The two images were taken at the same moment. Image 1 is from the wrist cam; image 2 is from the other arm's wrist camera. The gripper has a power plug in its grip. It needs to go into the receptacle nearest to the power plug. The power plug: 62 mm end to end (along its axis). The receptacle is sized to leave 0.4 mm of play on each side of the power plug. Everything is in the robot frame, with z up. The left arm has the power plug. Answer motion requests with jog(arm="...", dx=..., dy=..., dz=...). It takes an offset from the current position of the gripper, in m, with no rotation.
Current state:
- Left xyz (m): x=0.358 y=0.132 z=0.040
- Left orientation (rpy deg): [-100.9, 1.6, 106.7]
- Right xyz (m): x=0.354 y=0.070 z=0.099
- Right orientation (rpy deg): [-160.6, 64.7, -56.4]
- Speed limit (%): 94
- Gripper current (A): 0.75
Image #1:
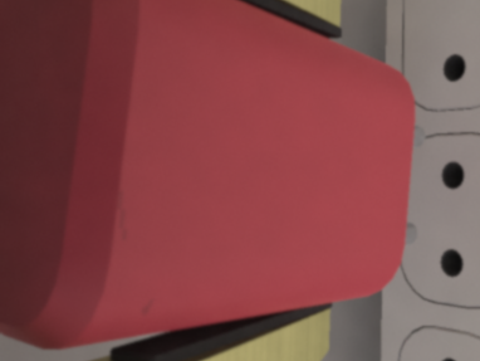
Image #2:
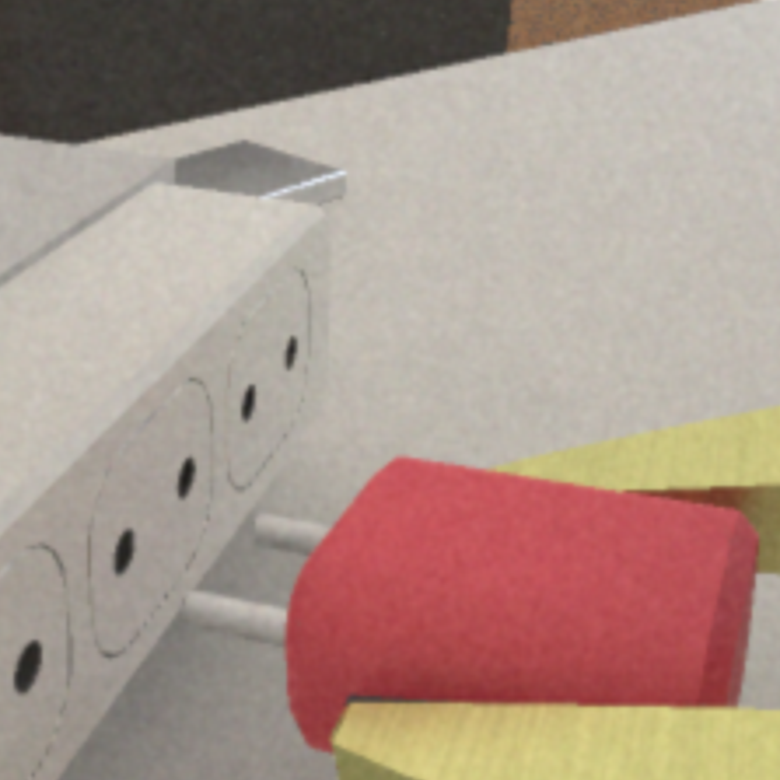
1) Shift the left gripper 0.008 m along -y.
jog(arm="left", dx=0.000, dy=-0.008, dz=0.000)
